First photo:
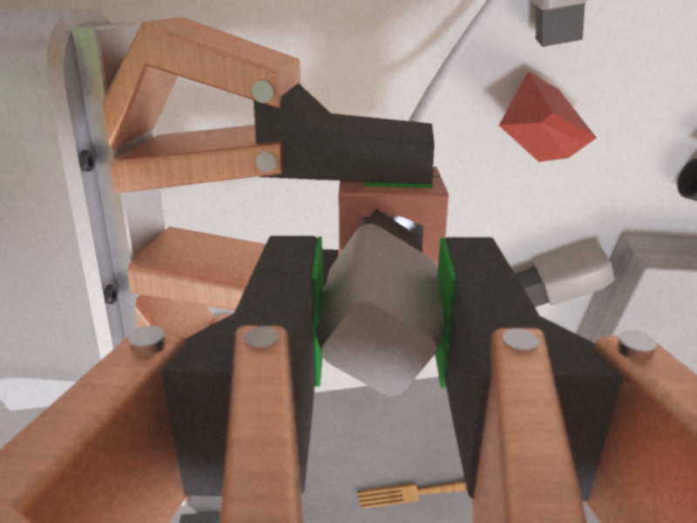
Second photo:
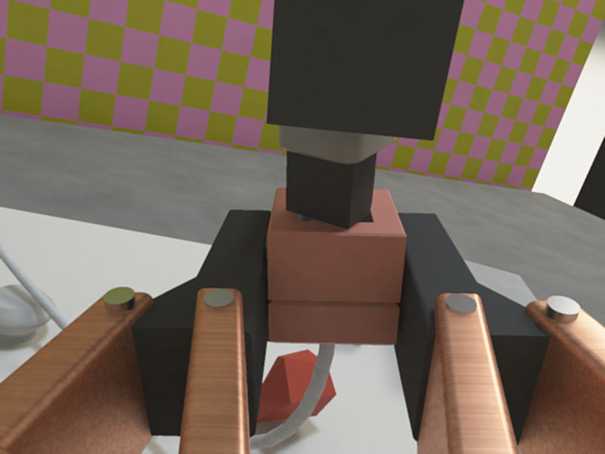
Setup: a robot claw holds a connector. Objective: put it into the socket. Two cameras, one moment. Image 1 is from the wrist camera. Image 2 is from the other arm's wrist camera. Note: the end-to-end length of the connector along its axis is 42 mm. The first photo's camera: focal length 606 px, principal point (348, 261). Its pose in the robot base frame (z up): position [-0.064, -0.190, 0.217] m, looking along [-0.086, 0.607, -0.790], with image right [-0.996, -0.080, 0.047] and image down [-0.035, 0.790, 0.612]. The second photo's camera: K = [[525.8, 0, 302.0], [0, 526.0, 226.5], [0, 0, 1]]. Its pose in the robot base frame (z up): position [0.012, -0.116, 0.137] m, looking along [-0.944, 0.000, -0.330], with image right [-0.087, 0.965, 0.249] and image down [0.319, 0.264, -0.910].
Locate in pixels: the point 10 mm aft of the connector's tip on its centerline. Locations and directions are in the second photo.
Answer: (337, 158)
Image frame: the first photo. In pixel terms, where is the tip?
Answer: (384, 246)
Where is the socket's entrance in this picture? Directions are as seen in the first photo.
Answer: (391, 245)
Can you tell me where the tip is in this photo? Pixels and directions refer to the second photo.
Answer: (334, 207)
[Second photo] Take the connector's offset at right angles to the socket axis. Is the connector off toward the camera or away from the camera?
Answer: toward the camera
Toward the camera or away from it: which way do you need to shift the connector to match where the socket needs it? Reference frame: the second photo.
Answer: Away
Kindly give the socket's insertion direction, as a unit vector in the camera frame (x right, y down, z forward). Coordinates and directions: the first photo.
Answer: [0.02, -0.41, 0.91]
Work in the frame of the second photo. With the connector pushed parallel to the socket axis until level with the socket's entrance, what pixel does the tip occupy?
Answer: (334, 211)
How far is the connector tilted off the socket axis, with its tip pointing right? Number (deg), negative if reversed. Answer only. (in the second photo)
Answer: -1
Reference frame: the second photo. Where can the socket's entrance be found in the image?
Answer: (334, 208)
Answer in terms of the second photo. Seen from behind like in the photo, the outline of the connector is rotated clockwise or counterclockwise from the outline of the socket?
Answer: clockwise
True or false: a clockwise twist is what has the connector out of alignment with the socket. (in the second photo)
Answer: True
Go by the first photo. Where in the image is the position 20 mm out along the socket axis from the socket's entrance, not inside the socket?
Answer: (397, 285)
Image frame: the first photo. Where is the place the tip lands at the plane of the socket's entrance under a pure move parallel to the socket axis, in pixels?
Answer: (384, 245)
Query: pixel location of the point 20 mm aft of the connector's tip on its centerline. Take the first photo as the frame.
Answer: (381, 288)
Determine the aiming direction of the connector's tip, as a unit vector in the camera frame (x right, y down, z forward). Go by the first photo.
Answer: [0.08, -0.43, 0.90]
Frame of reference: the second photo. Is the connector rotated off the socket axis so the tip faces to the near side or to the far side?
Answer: far side
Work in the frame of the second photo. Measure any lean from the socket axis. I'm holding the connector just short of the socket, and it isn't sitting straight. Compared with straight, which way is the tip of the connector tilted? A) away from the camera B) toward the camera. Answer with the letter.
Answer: A
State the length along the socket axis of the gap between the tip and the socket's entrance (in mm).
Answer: 0.7
